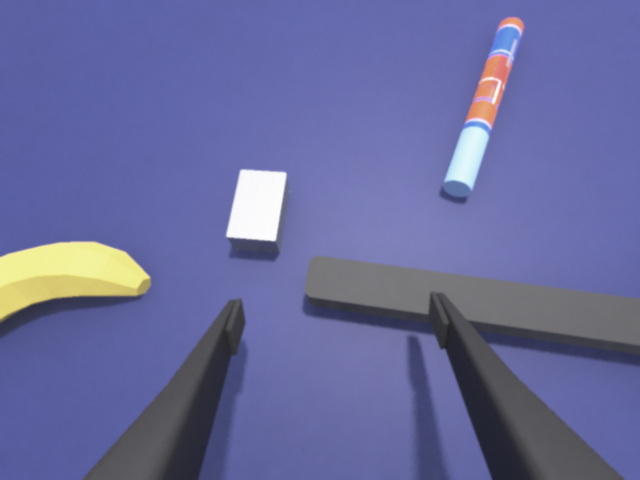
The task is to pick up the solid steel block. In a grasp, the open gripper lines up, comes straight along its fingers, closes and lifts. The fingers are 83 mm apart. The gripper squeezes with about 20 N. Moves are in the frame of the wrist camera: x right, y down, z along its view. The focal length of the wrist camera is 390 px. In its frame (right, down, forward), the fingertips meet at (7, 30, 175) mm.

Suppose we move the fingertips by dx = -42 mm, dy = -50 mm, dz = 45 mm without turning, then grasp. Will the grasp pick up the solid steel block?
Yes

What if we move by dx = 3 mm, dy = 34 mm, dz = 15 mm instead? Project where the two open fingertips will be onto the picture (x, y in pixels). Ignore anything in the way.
(255, 374) and (426, 369)

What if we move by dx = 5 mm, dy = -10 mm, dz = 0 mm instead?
(255, 288) and (440, 281)

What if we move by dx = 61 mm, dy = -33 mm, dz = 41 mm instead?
(367, 238) and (518, 232)

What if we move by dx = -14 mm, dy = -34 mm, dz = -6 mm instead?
(208, 234) and (399, 226)

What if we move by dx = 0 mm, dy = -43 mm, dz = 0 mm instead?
(243, 215) and (428, 207)
